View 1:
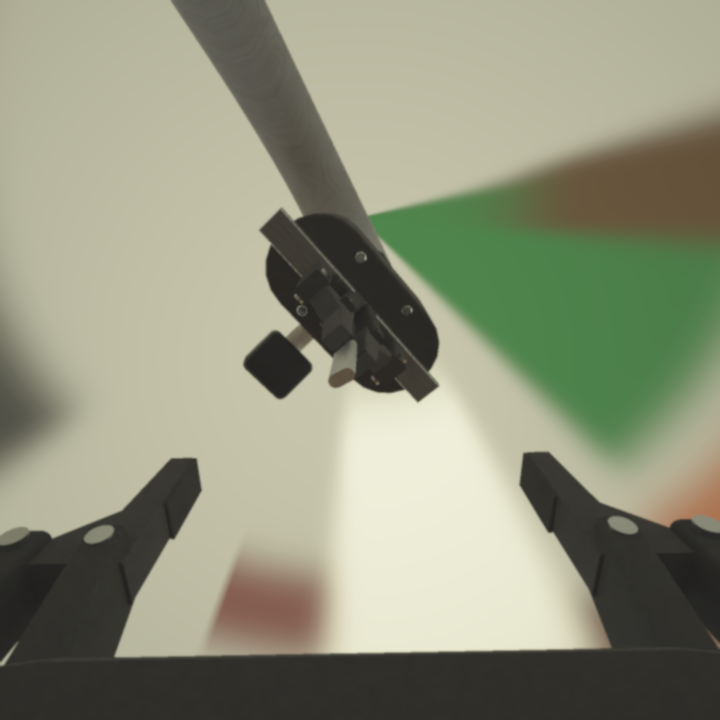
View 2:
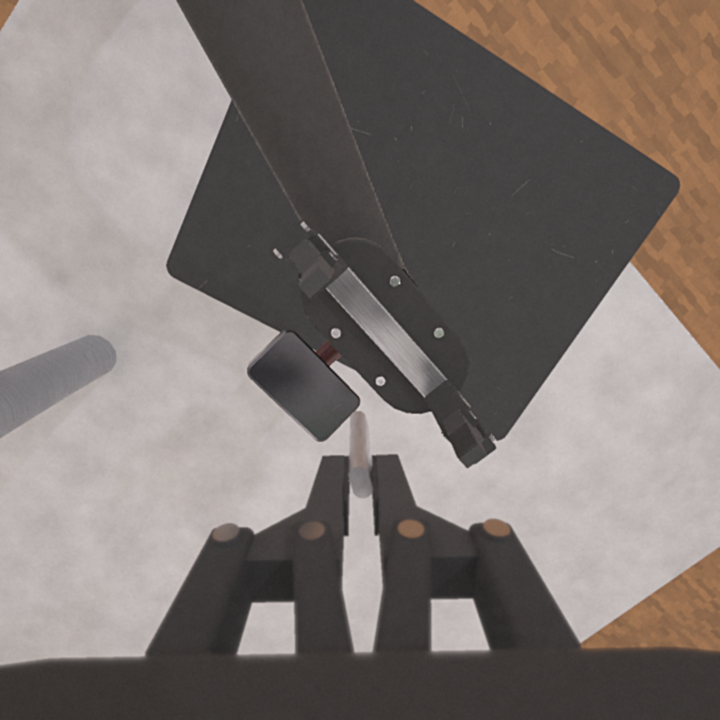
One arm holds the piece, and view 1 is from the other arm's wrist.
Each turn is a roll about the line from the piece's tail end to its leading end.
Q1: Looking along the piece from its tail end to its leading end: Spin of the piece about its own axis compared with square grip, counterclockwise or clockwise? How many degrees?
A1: 12 degrees counterclockwise

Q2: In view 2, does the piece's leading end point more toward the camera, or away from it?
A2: away
